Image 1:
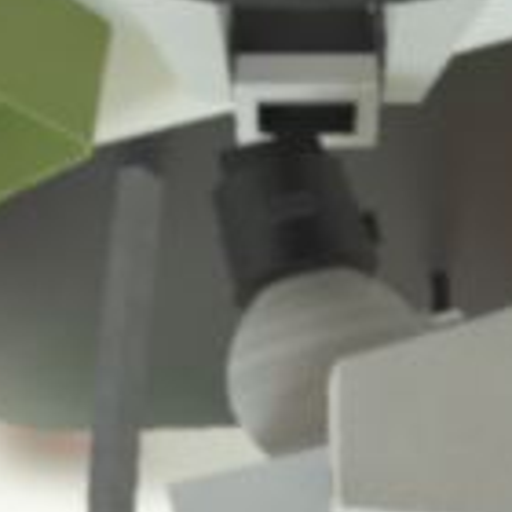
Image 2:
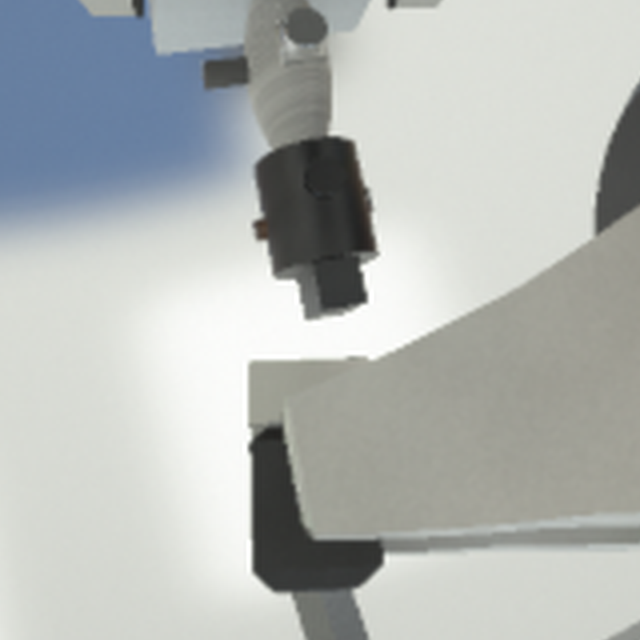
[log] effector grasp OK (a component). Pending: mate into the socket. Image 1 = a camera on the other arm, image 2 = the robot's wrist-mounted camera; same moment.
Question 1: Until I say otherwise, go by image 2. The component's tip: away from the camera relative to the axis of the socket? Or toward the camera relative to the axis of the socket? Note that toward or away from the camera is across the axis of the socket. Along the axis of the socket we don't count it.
away
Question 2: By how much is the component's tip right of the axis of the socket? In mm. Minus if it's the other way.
3.8
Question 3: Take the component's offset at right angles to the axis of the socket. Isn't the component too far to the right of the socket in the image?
Yes
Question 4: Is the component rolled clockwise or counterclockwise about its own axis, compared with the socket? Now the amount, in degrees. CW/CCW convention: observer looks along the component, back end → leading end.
counterclockwise, 6 degrees
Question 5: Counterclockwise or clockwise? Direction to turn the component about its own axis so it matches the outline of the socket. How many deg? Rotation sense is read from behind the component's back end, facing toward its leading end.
clockwise, 6 degrees
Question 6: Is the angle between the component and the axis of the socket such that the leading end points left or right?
right
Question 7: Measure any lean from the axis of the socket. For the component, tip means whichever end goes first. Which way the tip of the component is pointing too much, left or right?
It points too much to the right.
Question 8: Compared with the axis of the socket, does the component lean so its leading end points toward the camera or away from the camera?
away
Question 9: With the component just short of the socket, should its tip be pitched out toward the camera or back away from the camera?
Out toward the camera
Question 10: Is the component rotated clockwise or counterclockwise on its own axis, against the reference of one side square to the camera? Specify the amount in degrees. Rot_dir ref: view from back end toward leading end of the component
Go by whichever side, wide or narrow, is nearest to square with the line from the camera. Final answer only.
counterclockwise, 11 degrees
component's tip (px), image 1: (269,149)
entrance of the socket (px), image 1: (306,118)
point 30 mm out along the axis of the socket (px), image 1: (306,293)
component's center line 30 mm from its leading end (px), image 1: (327,357)
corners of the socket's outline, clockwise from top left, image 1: (254,101), (358,101), (356,135), (257,135)
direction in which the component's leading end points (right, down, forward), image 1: [-0.26, -0.74, 0.62]
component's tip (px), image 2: (335,313)
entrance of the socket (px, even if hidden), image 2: (306,381)
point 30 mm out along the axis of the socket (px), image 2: (295,153)
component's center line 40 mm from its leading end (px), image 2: (276,17)
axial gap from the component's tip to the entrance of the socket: 9.9 mm
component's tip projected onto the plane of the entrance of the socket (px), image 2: (340,390)
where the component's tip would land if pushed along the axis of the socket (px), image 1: (271,98)
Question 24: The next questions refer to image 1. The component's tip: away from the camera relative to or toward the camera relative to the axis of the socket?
toward
